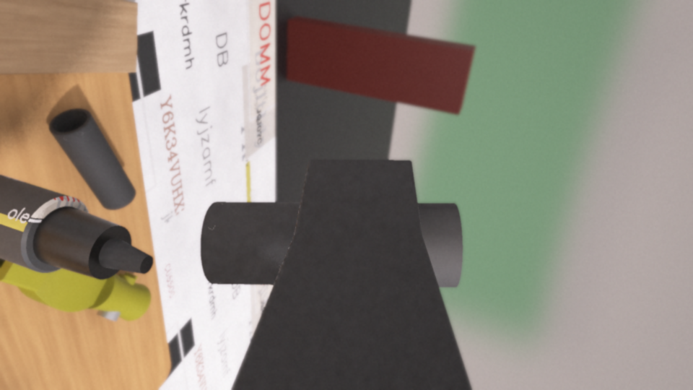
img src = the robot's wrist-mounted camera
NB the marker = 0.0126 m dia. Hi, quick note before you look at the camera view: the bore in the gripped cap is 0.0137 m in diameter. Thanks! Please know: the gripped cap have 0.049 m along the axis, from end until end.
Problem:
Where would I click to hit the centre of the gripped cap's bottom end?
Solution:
(214, 242)
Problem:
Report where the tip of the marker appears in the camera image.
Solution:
(146, 264)
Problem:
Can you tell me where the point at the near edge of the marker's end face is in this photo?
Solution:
(141, 263)
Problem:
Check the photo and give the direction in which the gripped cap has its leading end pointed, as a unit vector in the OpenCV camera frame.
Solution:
[-1.00, -0.01, 0.04]
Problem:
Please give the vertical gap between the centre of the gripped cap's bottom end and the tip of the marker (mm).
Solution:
9.7 mm
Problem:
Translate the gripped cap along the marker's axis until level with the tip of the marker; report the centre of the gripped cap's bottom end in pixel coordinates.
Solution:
(174, 230)
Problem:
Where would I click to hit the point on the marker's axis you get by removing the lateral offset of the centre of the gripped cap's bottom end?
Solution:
(188, 279)
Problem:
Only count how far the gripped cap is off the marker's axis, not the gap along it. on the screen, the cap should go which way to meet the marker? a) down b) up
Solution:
a
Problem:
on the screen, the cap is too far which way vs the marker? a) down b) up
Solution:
b
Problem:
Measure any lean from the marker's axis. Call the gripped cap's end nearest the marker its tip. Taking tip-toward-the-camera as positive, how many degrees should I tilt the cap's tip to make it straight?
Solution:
-8.2 degrees
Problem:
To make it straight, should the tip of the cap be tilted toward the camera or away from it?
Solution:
The tip should be tilted 8.2° away from the camera.
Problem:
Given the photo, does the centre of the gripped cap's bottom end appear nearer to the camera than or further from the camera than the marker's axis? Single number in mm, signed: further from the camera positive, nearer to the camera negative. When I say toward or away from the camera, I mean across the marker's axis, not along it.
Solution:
4.2
